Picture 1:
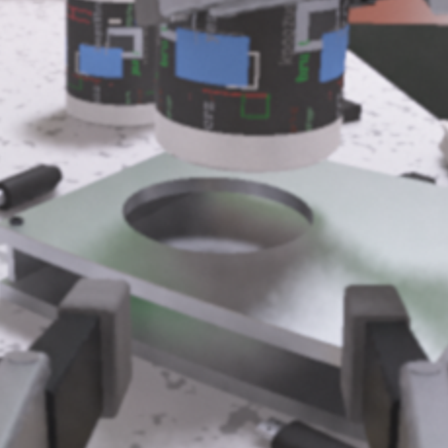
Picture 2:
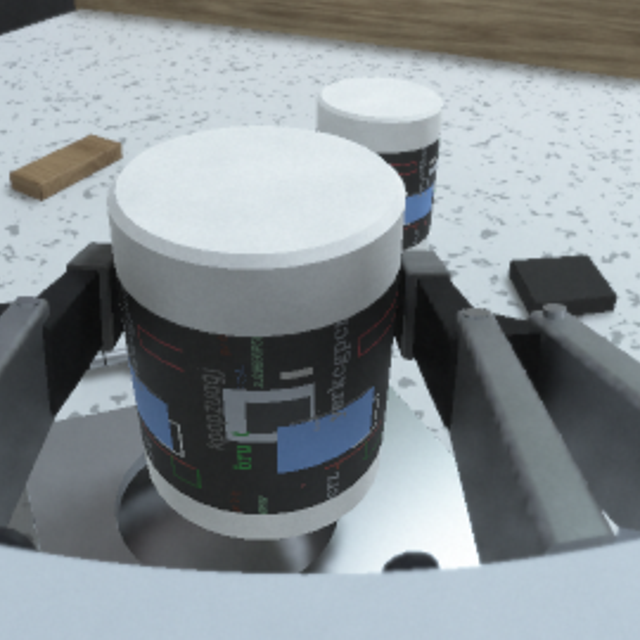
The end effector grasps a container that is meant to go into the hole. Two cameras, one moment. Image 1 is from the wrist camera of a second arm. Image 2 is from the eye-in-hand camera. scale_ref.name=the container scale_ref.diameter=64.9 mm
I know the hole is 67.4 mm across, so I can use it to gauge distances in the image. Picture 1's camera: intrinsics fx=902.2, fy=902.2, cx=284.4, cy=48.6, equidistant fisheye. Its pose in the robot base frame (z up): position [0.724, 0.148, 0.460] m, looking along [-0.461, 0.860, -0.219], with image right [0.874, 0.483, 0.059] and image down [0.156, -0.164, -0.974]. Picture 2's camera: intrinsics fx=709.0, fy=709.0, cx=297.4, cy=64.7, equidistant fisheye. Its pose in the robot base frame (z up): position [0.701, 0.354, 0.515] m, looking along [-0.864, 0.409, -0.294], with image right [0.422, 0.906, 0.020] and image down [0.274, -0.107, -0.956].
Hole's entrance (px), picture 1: (218, 211)
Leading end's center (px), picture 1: (247, 141)
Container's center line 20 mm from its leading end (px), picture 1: (249, 86)
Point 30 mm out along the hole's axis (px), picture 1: (221, 130)
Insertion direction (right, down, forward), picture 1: [-0.06, 0.97, 0.22]
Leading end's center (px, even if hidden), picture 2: (263, 452)
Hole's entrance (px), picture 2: (226, 502)
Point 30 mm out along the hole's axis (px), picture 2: (221, 438)
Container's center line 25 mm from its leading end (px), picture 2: (261, 390)
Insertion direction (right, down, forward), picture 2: [-0.02, 0.96, 0.29]
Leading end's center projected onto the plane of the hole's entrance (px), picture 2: (264, 502)
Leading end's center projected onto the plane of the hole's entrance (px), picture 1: (244, 205)

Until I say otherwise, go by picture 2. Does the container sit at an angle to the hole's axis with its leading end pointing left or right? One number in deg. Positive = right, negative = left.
1

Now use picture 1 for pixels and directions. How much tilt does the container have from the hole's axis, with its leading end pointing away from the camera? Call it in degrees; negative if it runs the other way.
0

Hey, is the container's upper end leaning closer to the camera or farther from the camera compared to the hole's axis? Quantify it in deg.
0 degrees

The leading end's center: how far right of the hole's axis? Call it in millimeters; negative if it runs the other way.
9

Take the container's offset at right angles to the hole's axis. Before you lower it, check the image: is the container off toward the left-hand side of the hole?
No
